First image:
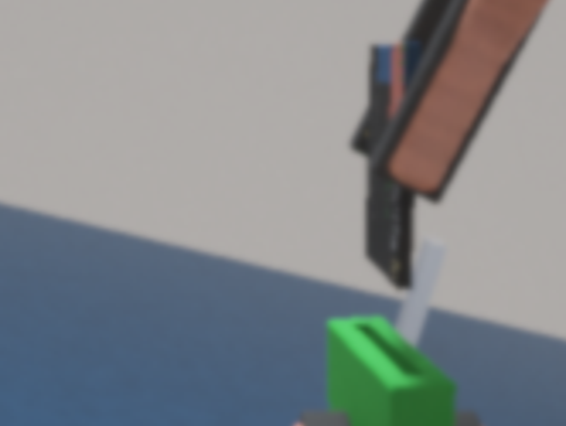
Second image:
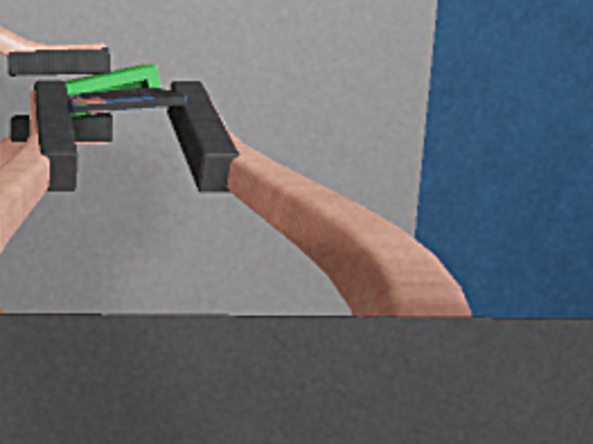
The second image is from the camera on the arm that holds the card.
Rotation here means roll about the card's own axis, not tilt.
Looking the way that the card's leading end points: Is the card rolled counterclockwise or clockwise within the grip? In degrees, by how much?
Counterclockwise, 5°

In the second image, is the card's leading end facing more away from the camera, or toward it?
Away

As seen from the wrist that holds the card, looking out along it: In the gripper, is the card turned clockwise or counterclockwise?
Counterclockwise

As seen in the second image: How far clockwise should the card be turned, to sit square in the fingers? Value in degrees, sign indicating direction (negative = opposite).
5
